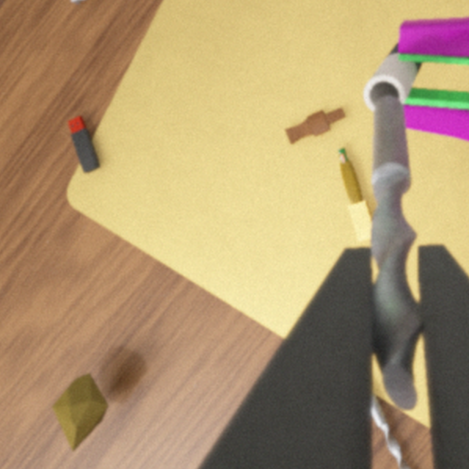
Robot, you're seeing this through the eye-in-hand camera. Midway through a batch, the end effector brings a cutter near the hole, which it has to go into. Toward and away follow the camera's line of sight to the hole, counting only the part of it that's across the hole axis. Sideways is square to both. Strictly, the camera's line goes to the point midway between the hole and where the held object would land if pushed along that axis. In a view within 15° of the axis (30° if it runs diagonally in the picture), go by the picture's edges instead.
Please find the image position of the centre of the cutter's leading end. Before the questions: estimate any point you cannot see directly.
[388, 109]

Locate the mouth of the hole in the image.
[384, 95]

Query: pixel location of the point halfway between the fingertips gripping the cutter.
[395, 264]

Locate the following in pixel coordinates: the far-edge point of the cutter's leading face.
[383, 119]

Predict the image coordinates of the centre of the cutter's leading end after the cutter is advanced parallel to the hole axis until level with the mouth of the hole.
[392, 102]

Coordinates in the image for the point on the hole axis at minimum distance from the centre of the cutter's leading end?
[380, 102]

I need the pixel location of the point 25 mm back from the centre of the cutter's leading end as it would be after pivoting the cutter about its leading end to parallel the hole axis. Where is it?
[369, 145]

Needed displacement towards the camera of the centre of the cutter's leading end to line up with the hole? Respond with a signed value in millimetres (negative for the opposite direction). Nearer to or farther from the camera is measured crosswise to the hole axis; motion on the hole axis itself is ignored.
0.4

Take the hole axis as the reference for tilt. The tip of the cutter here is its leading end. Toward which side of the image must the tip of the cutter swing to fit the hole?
Right

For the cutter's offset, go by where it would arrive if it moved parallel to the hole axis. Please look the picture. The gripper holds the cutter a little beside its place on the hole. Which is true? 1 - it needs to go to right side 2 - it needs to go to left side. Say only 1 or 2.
2

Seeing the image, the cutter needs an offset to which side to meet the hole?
The left
